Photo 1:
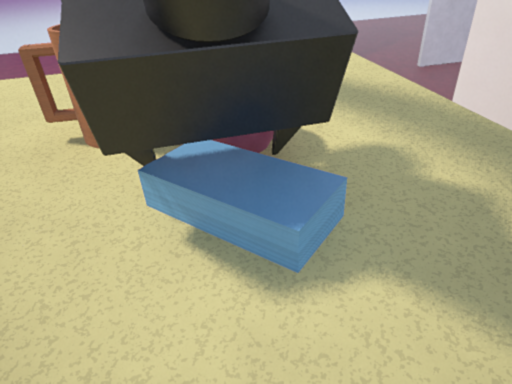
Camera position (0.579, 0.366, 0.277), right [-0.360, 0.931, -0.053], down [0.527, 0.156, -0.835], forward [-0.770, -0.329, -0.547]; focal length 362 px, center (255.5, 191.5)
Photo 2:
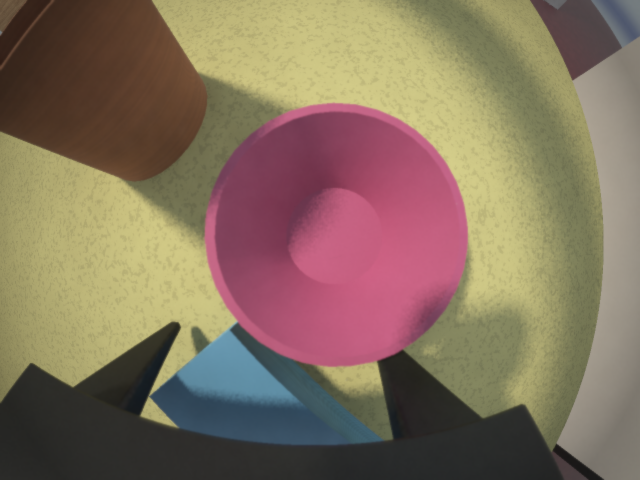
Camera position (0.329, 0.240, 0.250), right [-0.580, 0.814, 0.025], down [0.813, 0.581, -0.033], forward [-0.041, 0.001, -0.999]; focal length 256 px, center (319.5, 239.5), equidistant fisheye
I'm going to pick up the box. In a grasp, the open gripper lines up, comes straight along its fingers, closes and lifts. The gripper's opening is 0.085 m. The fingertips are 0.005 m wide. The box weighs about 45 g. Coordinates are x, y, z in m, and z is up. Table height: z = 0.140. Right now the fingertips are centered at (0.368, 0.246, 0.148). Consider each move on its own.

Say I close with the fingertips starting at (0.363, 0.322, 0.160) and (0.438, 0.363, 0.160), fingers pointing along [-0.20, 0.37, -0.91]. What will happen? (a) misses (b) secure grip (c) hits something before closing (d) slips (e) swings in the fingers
d

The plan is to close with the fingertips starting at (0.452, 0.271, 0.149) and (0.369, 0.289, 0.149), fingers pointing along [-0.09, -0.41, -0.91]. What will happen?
It's held firmly, and lifts cleanly.

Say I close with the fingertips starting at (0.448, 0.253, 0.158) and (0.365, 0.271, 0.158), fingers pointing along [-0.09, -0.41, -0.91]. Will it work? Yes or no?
Yes
